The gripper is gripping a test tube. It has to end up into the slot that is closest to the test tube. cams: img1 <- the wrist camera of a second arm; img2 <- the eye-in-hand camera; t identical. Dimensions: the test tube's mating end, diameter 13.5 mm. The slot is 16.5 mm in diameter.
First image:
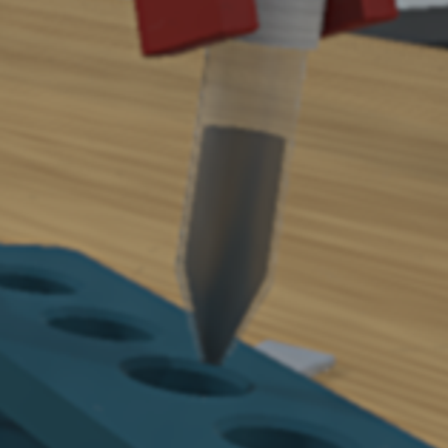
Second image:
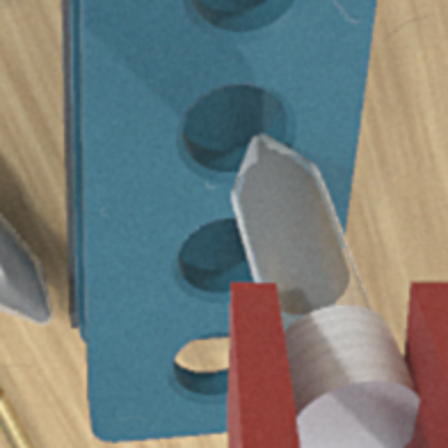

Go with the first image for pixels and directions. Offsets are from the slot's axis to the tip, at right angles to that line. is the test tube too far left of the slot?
no
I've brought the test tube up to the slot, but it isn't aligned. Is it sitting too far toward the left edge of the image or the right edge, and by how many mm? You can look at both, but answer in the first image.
The right edge, 3.1 mm
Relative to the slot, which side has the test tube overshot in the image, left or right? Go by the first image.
Right
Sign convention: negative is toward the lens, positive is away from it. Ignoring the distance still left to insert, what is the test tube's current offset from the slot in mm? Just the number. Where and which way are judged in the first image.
1.5
